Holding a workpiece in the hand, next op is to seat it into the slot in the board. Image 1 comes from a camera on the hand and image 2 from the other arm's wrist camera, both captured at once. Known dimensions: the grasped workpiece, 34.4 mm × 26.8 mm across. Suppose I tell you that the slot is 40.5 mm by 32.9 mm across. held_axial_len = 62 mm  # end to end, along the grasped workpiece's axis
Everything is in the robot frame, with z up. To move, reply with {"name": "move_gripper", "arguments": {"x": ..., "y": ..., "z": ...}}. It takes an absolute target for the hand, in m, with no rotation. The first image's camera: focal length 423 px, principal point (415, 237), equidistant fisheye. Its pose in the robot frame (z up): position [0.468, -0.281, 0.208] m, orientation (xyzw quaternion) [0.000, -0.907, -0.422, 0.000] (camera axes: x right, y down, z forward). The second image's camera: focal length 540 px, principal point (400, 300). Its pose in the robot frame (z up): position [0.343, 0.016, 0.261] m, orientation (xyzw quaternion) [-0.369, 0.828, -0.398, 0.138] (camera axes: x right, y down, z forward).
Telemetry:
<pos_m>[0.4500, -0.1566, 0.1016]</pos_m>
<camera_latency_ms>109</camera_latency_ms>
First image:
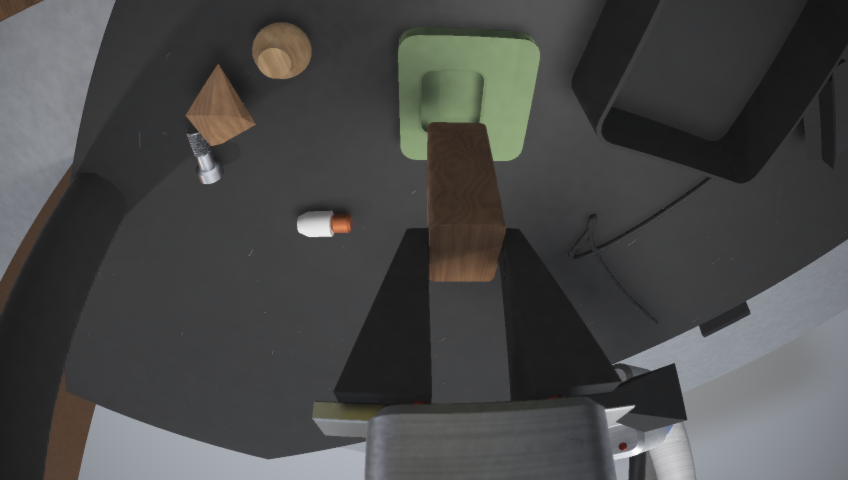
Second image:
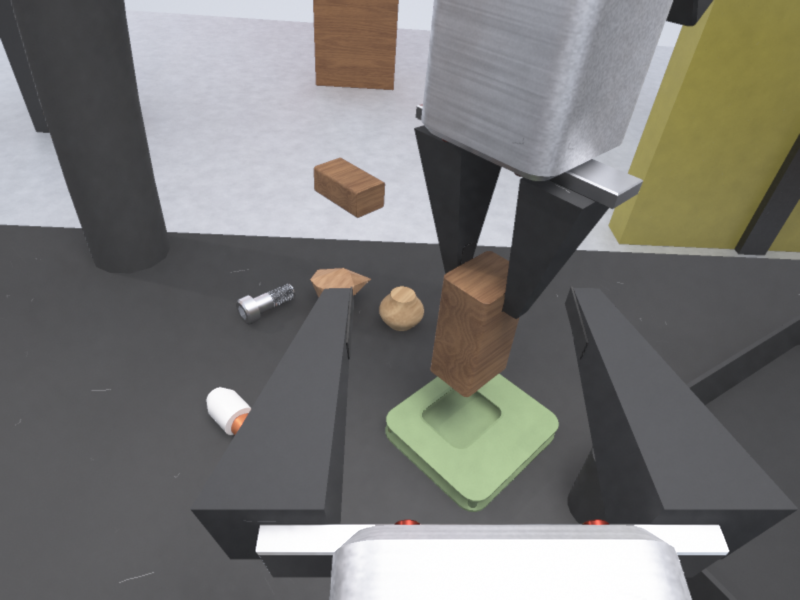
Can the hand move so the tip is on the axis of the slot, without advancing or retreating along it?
{"name": "move_gripper", "arguments": {"x": 0.4492, "y": -0.1590, "z": 0.1016}}
